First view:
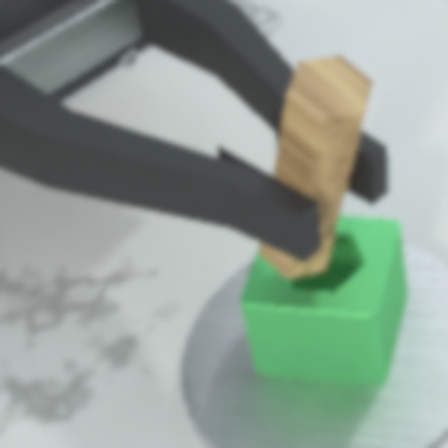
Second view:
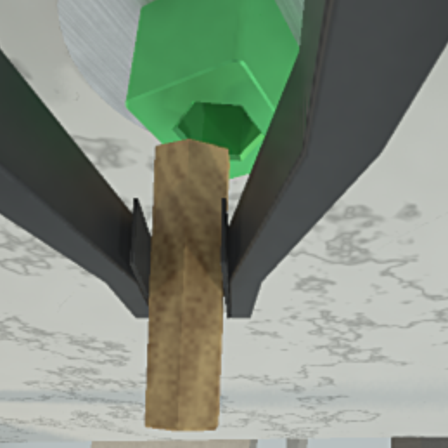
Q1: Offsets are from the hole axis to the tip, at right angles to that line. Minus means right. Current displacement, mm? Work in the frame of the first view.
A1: 5 mm
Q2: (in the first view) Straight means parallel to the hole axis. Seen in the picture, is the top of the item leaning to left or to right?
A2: right
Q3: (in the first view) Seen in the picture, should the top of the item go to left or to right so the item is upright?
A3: left
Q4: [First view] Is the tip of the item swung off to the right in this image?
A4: No.
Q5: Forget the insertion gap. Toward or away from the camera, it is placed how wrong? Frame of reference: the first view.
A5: Too much toward the camera
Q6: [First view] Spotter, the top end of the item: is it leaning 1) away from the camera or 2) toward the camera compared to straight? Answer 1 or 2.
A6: 2
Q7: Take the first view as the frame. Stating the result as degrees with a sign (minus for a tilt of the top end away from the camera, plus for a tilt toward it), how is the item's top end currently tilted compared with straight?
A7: +12°
